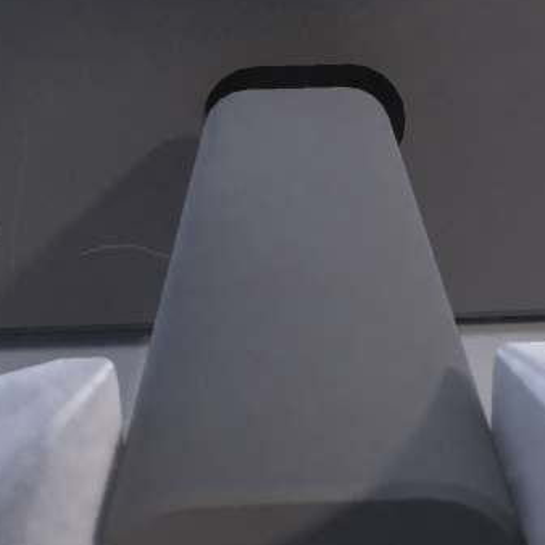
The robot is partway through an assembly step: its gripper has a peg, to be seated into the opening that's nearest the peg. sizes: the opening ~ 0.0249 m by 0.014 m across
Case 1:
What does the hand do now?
It's lined up and straight, so push it straight in.
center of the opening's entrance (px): (303, 123)
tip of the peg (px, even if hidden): (297, 134)
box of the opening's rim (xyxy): [202, 64, 404, 180]
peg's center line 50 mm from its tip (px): (302, 273)
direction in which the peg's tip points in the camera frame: [-0.04, -0.41, 0.91]
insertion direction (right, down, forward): [-0.04, -0.41, 0.91]

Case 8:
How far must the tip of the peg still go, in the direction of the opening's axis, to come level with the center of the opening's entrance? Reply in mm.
Unclear from nearly end-on: about 2 to 19 mm. A side view would settle it.
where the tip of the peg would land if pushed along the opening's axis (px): (297, 119)
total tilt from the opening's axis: 0°
